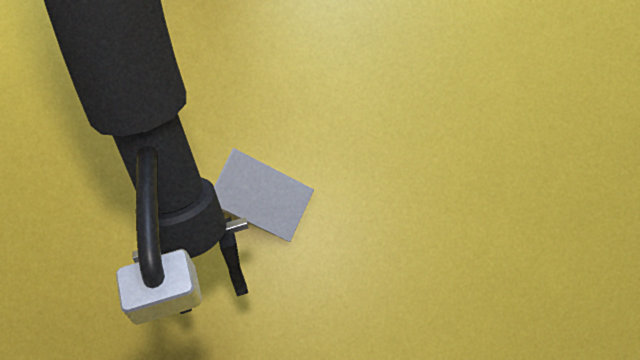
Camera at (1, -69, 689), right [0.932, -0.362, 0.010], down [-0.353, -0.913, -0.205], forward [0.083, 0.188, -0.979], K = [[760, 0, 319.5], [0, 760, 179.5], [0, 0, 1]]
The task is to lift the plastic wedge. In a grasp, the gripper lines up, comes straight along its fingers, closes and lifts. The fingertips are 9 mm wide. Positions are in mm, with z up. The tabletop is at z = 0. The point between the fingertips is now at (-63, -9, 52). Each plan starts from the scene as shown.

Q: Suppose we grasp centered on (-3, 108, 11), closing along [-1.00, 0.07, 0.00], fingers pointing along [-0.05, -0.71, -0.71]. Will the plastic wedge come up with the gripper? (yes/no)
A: no

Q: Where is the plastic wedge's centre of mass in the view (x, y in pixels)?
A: (251, 191)

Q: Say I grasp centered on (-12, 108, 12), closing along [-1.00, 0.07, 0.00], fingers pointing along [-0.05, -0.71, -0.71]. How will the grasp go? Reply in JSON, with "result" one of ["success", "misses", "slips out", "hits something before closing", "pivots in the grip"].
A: {"result": "slips out"}
